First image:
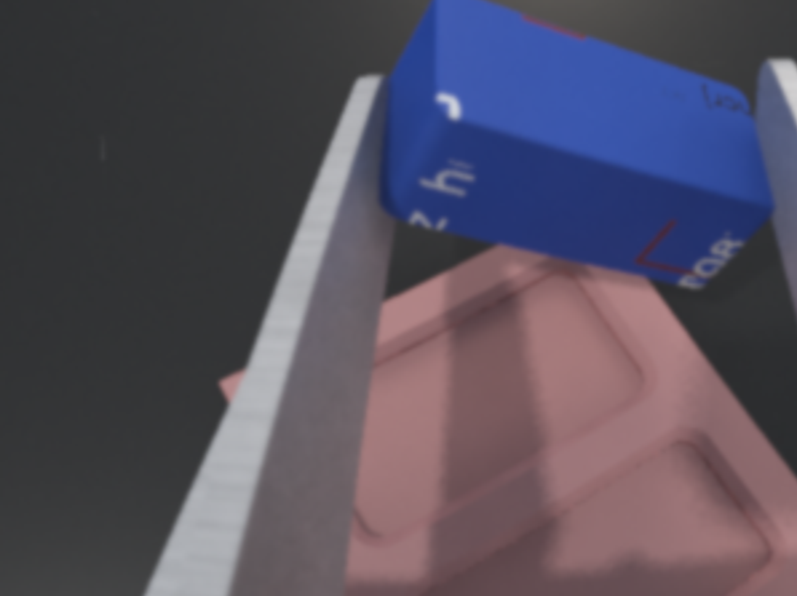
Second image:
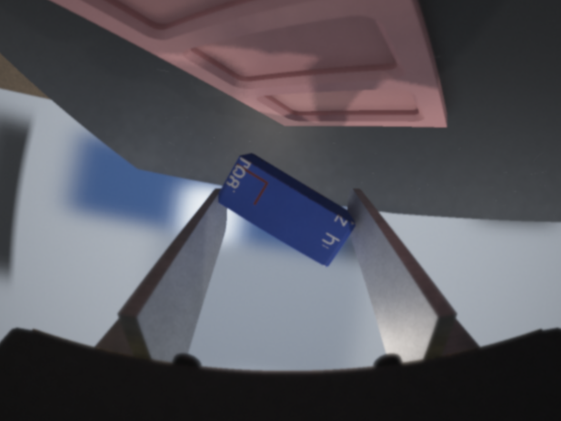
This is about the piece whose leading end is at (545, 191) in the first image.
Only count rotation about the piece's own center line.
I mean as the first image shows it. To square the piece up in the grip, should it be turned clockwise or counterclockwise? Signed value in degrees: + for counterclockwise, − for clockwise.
-6
